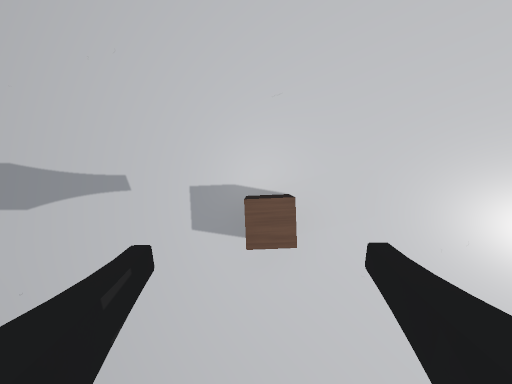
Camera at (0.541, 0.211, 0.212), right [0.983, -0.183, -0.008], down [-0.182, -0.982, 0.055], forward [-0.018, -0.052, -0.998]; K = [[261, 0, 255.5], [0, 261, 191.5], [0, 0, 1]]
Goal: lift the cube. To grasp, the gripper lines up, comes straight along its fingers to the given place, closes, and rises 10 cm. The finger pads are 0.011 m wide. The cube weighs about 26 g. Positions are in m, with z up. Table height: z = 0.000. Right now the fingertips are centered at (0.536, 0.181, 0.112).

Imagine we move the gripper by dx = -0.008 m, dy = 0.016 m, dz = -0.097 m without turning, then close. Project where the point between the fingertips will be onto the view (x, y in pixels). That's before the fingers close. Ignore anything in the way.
(244, 199)

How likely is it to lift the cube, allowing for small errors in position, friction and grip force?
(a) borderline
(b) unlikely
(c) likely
c

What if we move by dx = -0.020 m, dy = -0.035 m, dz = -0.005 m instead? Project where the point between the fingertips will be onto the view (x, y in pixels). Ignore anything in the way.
(226, 342)

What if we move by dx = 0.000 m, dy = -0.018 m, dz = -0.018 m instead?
(266, 282)
